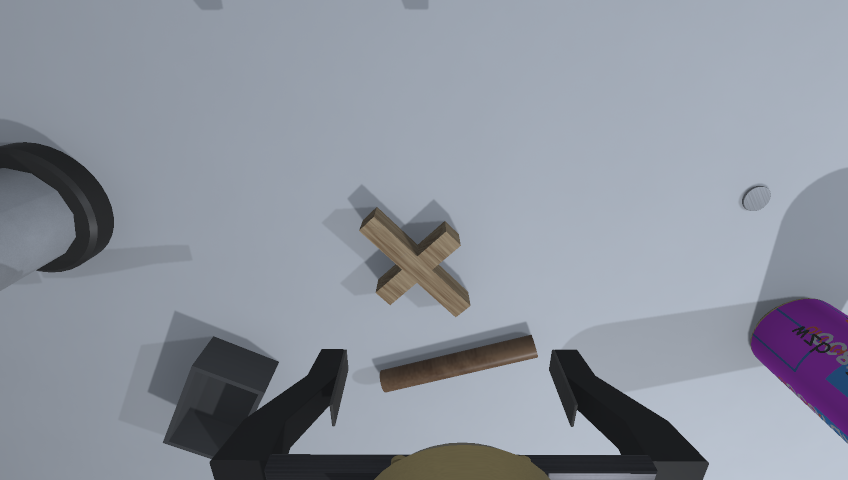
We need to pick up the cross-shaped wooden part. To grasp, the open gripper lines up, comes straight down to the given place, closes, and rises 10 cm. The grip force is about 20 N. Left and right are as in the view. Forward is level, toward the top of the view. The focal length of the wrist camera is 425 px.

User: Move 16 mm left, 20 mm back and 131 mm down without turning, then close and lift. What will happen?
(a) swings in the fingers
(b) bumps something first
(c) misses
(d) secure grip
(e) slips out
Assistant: d

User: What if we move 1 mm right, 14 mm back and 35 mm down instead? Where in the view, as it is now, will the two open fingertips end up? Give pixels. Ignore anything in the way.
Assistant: (362, 335) and (529, 335)

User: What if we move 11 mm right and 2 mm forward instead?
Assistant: (374, 355) and (577, 356)
